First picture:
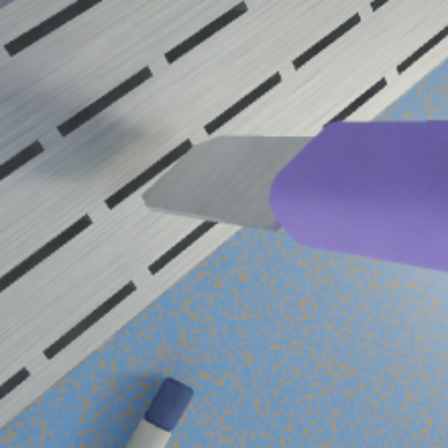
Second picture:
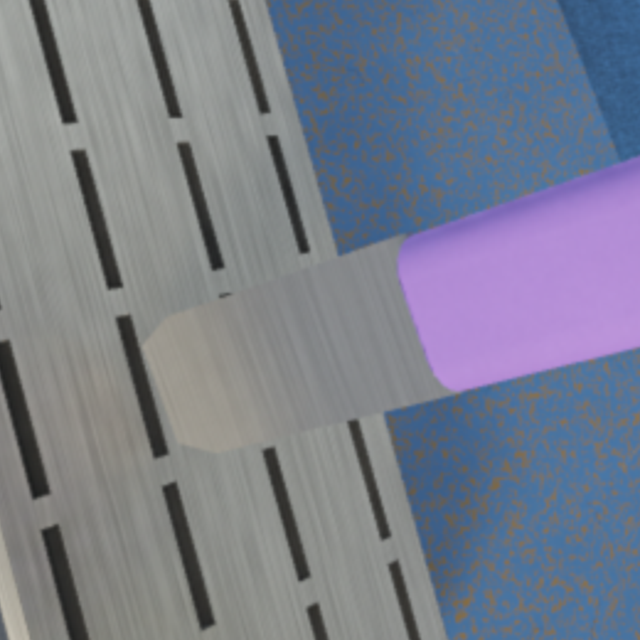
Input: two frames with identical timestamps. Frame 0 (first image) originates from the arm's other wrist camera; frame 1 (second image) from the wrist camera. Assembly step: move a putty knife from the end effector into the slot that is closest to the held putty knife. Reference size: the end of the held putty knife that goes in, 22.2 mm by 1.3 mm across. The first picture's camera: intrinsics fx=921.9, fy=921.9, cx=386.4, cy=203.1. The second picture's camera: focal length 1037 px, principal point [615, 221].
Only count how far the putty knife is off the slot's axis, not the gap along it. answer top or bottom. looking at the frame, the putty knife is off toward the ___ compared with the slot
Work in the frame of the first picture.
top
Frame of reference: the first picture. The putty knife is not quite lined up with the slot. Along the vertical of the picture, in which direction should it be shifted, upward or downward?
Downward
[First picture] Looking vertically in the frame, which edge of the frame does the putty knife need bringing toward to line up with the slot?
The bottom edge
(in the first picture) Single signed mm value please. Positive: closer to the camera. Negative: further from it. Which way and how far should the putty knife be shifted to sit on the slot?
1.4
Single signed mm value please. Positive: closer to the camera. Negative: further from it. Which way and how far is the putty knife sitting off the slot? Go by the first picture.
-1.4
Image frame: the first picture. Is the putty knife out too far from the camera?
Yes
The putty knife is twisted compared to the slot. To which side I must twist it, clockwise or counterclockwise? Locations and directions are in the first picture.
Clockwise
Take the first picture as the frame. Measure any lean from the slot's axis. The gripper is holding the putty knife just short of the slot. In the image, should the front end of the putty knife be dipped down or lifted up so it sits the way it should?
up
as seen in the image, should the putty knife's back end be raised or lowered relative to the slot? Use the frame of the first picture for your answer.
it should be lowered.
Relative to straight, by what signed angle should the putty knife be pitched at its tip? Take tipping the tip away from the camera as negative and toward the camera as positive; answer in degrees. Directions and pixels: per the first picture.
+5.6°
